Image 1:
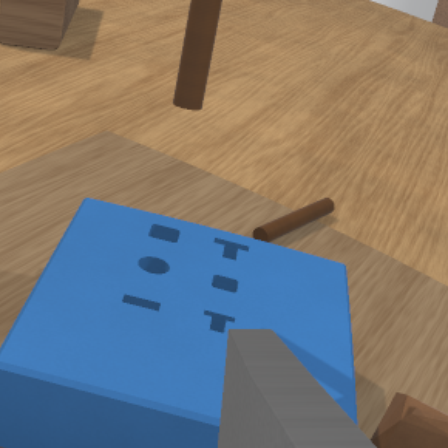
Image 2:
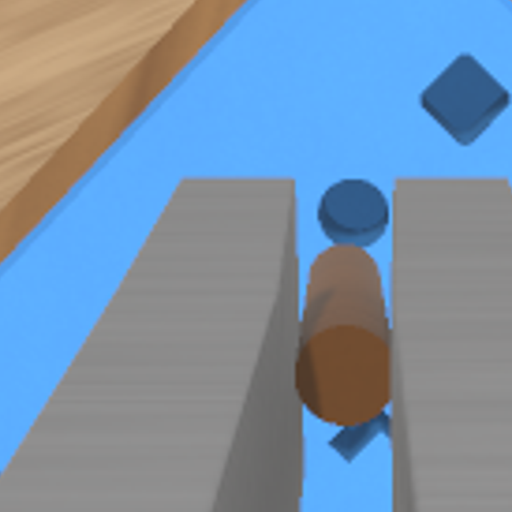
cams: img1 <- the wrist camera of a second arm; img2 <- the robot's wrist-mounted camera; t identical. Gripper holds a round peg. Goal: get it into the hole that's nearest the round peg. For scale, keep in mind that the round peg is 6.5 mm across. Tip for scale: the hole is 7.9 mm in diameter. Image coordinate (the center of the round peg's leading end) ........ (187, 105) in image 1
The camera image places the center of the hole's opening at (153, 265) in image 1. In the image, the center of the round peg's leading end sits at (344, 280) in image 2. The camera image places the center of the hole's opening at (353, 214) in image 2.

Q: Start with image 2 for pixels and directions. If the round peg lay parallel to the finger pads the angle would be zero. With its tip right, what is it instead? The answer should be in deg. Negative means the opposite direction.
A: -2

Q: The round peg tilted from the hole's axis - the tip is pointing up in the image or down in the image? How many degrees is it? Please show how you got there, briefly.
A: Tip at (344, 280)
50 mm back along its center line: (345, 373)
If it were straight, that would be at (316, 431)
The difference has a component of 56.8 px up in the image
At about 15.07 px/mm, that's 56.8 / 15.07 = 3.8 mm
Its back end leans asin(3.8 / 50) = 4° that way, so its tip points down in the image
Answer: Down, 4 degrees

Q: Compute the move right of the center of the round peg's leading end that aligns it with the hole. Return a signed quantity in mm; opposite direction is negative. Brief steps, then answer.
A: Tip at (344, 280), hole at (353, 214)
Gap along the axis ≈ 41.4 mm
Pushed straight in, it lands at (357, 207)
Its miss has a component of 4.2 px right
Scale that way ≈ 9.03 px/mm
Offset = 4.2 / 9.03 = 0.5 mm
Answer: -0.5

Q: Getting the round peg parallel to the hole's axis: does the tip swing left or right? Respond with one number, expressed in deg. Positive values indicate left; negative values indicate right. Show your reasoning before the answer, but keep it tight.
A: Tip at (344, 280)
50 mm back along its center line: (345, 373)
If it were straight, that would be at (316, 431)
The difference has a component of 29.5 px right
At about 15.59 px/mm, that's 29.5 / 15.59 = 1.9 mm
Its back end leans asin(1.9 / 50) = 2° that way, so its tip points left
Answer: -2

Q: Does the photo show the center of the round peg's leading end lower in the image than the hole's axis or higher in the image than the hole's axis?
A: Higher
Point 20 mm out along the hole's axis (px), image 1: (169, 192)
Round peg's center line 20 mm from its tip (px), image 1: (203, 18)
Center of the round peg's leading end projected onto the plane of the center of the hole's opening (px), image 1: (153, 263)

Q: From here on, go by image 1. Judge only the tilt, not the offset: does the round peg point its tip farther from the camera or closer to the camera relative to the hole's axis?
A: Closer
